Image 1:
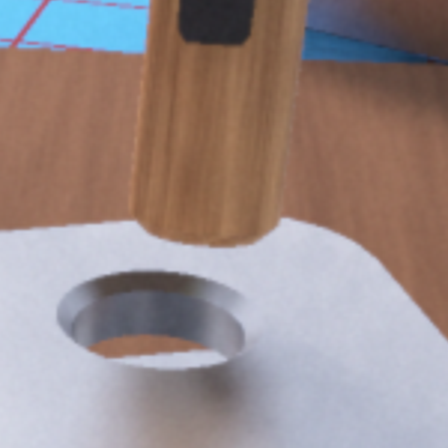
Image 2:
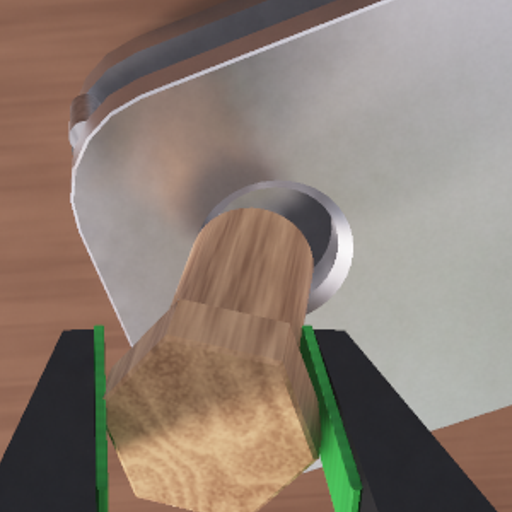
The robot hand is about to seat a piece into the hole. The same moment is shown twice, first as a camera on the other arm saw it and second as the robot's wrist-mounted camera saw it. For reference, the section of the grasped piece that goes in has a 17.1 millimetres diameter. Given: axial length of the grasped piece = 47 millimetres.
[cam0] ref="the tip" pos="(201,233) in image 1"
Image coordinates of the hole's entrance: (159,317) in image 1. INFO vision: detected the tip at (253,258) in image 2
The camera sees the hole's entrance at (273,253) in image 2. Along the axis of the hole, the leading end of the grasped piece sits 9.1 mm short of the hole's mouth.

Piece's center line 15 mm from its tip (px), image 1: (216,103)
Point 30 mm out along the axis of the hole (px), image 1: (179,73)
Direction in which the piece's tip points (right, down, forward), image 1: [-0.05, 0.95, 0.32]
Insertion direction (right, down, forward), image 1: [0.03, 0.86, 0.51]
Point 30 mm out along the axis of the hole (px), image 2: (302,355)
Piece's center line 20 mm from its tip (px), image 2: (235,323)
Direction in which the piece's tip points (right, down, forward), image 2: [0.22, -0.45, 0.87]
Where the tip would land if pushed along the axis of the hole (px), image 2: (246,231)
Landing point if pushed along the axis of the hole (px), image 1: (194,303)
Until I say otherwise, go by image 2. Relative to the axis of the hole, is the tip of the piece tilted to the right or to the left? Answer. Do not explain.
Right
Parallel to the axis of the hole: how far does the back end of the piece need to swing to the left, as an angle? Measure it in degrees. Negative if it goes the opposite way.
-12
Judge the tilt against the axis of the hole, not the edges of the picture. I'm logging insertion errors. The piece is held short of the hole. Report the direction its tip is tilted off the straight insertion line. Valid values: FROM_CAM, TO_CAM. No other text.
FROM_CAM
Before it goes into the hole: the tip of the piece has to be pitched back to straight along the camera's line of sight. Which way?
Toward the lens
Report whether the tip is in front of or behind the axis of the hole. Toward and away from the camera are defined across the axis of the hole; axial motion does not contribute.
In front
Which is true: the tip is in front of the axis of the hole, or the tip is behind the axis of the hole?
In front
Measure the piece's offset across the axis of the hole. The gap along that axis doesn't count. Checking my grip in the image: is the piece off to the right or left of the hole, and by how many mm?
Left, 3.0 mm
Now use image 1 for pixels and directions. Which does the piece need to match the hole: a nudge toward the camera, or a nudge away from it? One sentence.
It needs a nudge toward the camera.
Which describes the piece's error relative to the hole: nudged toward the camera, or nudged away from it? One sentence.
It's nudged away from the camera.
